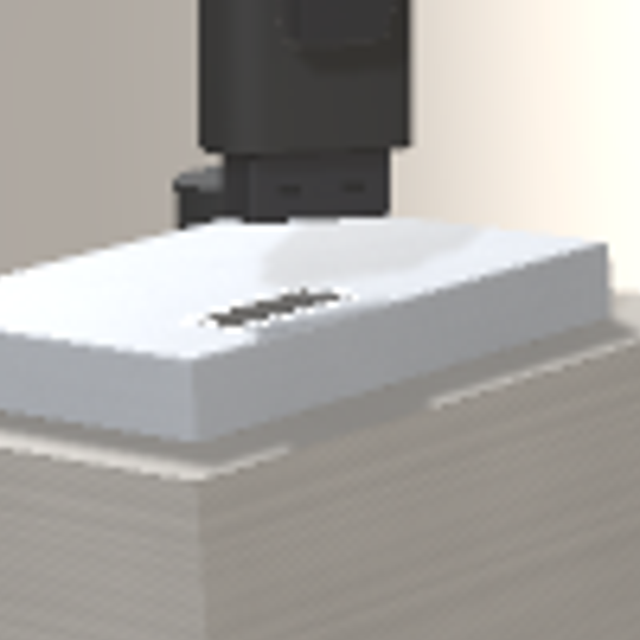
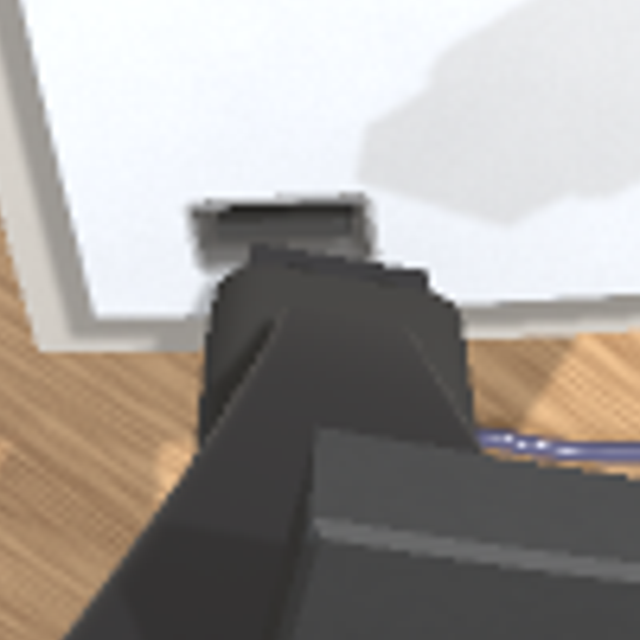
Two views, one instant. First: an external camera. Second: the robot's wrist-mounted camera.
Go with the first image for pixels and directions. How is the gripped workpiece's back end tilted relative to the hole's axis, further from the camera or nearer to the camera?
Further
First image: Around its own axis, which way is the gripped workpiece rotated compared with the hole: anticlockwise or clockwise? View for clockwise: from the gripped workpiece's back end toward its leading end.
Clockwise
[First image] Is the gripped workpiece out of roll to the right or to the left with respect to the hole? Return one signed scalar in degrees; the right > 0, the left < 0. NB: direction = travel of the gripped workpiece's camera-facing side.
-18
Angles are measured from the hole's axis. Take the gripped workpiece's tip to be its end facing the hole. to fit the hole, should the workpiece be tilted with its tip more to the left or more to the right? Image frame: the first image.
right
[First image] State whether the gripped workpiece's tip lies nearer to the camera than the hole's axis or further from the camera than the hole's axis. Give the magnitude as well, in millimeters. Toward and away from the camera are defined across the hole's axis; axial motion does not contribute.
Further, 4.3 mm
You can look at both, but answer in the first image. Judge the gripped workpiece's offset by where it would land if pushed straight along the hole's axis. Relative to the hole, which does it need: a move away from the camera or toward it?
toward
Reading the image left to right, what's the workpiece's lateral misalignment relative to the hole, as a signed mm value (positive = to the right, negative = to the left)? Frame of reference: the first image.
+4.6 mm
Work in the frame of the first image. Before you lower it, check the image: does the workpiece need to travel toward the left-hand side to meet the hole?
Yes
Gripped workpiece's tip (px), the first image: (306, 217)
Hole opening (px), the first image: (270, 308)
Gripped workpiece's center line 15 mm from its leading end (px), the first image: (306, 83)
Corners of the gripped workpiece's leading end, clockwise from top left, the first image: (221, 218), (361, 210), (391, 216), (250, 225)
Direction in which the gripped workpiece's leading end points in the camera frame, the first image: [0.00, 1.00, 0.07]
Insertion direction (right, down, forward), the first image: [0.05, 0.99, 0.16]
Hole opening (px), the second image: (281, 234)
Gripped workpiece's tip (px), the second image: (334, 285)
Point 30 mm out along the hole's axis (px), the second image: (241, 424)
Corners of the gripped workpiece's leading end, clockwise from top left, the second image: (251, 240), (429, 269), (413, 327), (239, 299)
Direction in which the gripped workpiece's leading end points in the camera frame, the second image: [-0.03, -0.41, 0.91]
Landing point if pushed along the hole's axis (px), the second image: (342, 233)
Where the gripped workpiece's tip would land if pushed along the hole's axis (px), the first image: (311, 297)
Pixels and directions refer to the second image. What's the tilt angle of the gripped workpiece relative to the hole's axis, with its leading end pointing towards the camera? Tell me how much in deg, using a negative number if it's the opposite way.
-2
